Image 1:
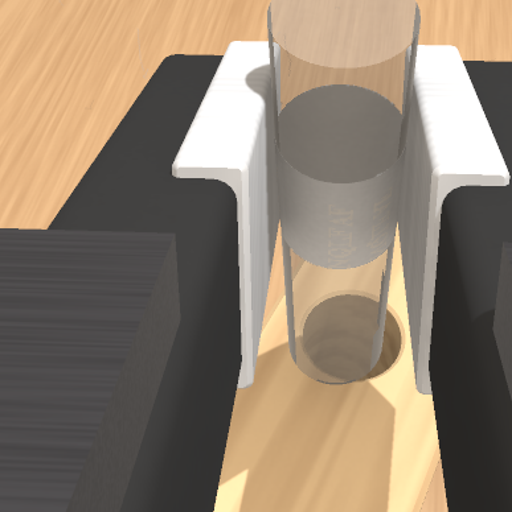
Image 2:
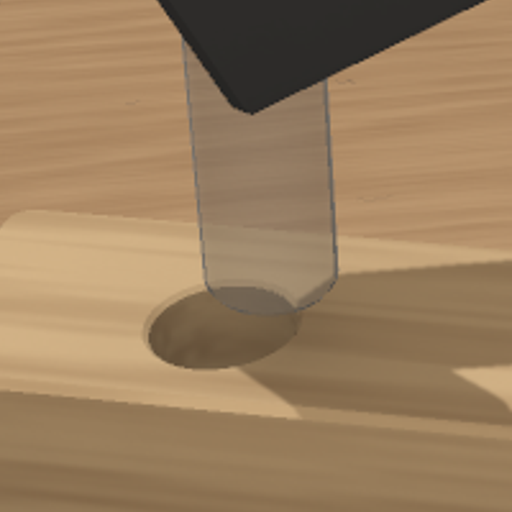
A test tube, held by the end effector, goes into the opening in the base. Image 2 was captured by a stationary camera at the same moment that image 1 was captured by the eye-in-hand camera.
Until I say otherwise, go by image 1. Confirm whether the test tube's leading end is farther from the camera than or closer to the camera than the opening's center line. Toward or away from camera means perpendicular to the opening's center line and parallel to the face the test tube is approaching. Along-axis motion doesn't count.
Closer

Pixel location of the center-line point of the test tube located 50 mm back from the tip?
(340, 138)

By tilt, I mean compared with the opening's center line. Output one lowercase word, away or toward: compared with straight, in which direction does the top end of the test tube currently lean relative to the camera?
toward

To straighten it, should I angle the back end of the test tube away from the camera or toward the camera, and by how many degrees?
Away from the camera, 5 degrees

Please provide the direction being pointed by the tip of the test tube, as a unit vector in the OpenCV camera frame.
[0.01, 0.65, 0.76]

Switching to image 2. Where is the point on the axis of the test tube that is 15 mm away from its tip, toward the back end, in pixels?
(263, 168)

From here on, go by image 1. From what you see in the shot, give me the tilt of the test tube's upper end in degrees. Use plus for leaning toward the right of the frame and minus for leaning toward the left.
-3°

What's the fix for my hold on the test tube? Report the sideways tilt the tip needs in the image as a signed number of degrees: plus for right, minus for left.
-3°

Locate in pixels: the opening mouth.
(352, 333)

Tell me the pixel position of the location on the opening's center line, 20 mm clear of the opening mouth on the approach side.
(363, 263)

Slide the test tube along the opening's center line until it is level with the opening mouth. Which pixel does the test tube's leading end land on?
(332, 365)

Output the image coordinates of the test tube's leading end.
(335, 343)

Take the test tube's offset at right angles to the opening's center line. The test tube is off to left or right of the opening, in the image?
Left

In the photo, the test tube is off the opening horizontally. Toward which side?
The left side

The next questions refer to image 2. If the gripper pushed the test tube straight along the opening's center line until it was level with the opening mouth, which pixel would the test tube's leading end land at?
(280, 331)

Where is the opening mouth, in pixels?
(222, 323)

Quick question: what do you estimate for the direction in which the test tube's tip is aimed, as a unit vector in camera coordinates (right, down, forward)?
[-0.05, 0.78, 0.62]

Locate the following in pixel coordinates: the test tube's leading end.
(271, 280)

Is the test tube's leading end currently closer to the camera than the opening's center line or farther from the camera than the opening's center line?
Closer
